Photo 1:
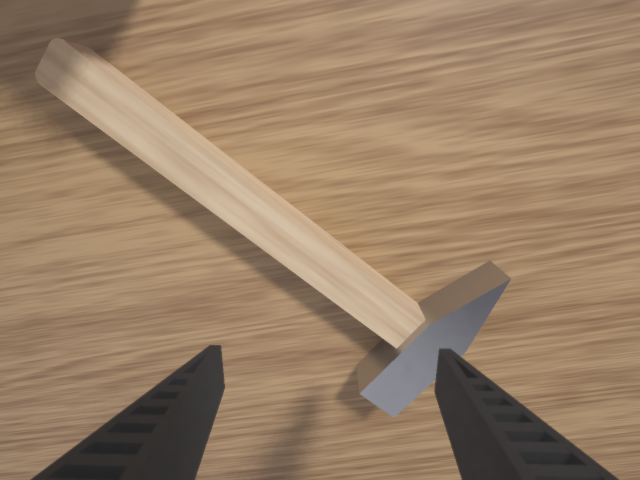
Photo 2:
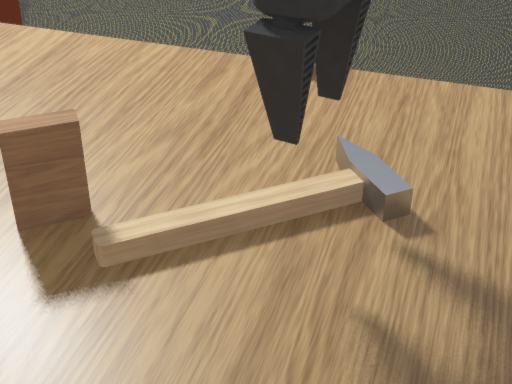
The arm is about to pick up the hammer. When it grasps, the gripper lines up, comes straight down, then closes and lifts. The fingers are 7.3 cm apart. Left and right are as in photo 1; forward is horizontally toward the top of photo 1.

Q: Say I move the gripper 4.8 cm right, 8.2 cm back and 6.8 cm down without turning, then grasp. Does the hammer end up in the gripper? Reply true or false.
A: false
